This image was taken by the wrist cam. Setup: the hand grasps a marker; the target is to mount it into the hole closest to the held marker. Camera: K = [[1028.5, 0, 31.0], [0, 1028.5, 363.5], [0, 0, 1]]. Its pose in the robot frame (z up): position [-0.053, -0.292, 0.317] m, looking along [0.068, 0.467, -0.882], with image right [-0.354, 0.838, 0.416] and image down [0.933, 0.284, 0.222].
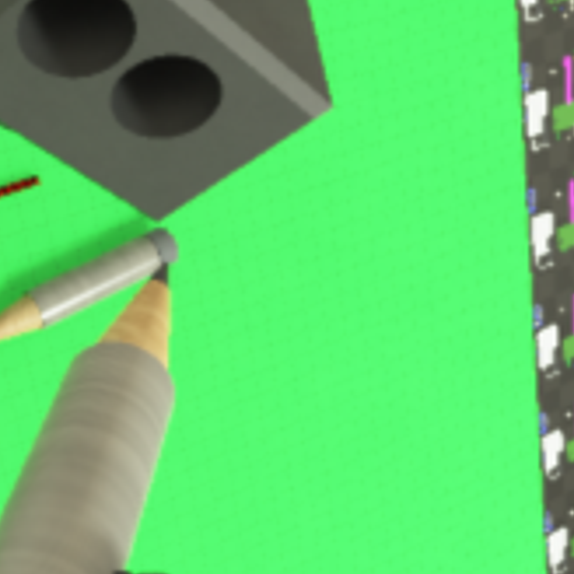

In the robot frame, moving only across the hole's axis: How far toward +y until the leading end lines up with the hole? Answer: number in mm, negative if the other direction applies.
-1
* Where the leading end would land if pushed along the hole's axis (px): (150, 123)
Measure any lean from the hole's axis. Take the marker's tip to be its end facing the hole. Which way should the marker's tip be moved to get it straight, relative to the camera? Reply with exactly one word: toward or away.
toward
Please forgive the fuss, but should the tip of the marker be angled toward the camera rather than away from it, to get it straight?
Yes
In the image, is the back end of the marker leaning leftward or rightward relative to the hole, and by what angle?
Leftward, 12.4°
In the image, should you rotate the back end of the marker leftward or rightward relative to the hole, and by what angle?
Rightward, 12.4°
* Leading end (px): (165, 266)
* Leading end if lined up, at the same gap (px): (182, 244)
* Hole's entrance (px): (165, 98)
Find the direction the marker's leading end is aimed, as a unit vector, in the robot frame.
[-0.55, 0.45, -0.70]
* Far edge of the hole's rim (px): (169, 137)
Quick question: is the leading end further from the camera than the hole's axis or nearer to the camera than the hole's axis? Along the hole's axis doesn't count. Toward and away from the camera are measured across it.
Further
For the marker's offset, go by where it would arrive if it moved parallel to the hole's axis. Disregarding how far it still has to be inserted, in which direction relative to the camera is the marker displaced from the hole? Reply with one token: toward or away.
away
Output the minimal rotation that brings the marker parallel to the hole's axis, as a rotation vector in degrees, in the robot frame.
[-18, 10, 20]
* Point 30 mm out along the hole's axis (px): (182, 245)
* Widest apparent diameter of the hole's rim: 113 px
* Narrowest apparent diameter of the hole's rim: 82 px
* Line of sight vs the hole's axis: 43.9 degrees
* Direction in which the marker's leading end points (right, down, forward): [0.28, -0.54, 0.79]
